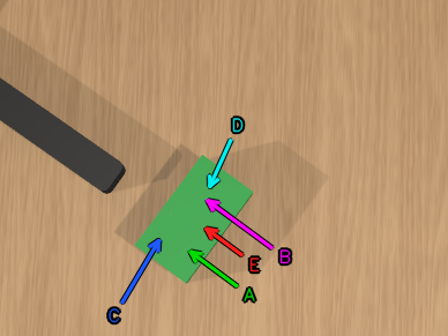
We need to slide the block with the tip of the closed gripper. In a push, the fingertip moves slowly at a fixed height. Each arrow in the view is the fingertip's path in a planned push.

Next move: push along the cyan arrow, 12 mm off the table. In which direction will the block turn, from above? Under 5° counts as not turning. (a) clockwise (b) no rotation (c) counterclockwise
b

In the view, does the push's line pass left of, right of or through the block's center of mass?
Through it

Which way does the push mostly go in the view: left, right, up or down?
down

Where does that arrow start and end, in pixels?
From (230, 140) to (209, 186)
